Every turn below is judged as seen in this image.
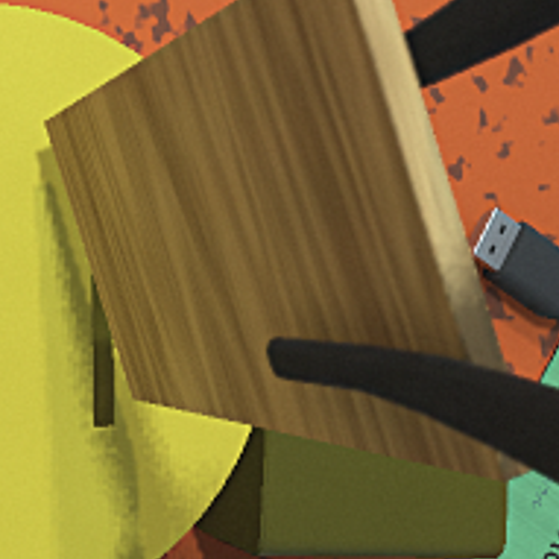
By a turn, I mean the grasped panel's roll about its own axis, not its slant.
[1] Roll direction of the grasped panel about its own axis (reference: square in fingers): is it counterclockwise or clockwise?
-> Counterclockwise

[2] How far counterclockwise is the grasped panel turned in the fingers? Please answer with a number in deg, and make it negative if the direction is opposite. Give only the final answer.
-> 18

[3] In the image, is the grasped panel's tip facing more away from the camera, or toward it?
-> Away
